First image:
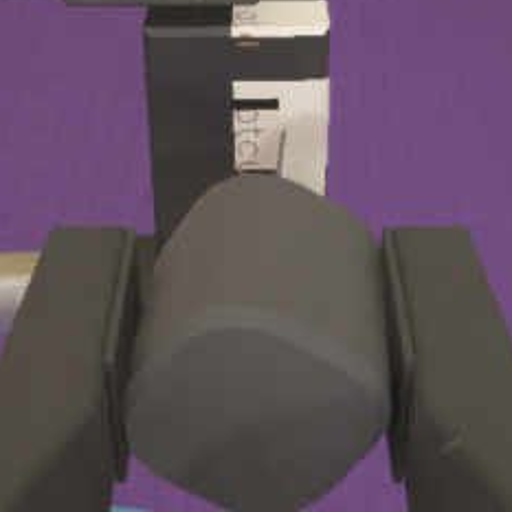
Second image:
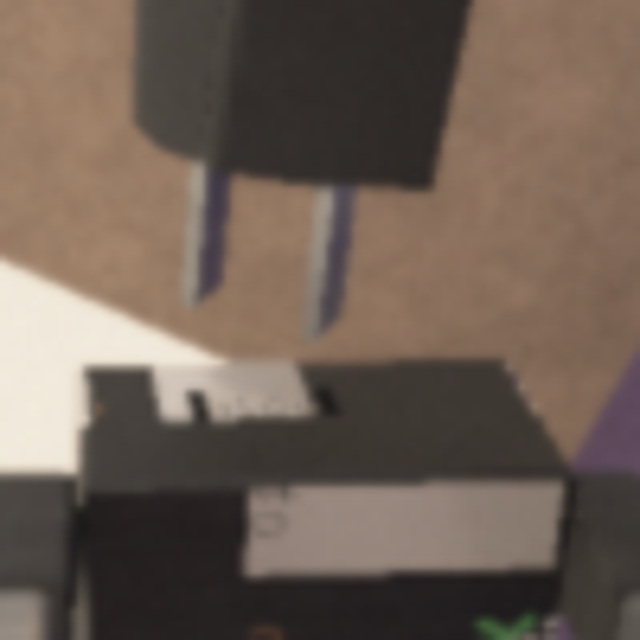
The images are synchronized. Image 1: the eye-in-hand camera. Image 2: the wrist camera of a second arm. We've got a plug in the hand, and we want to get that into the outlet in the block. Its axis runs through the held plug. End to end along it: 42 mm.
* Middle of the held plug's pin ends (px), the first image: (278, 172)
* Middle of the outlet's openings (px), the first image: (256, 142)
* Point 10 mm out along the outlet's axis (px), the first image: (256, 181)
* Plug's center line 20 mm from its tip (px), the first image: (267, 271)
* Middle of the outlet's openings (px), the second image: (262, 402)
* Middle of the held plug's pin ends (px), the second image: (261, 313)
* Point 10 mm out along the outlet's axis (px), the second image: (267, 307)
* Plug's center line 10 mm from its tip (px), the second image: (270, 219)
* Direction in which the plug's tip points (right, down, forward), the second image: [-0.05, 0.83, 0.56]
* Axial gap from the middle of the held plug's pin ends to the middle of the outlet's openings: 8.1 mm
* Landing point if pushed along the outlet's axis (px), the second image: (257, 389)
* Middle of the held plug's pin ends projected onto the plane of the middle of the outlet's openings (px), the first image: (277, 142)
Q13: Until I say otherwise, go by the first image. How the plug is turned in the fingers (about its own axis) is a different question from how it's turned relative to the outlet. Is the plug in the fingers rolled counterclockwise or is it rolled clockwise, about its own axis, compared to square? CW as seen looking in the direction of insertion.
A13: Clockwise
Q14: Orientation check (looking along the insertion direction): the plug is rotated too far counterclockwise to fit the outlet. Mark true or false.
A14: False
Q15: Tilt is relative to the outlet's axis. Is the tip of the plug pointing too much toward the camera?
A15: Yes
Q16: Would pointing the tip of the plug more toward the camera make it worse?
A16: Yes
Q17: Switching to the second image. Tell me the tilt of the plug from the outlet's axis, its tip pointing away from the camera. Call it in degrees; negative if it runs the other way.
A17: 5
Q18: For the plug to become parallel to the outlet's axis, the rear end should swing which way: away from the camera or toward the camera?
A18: Away
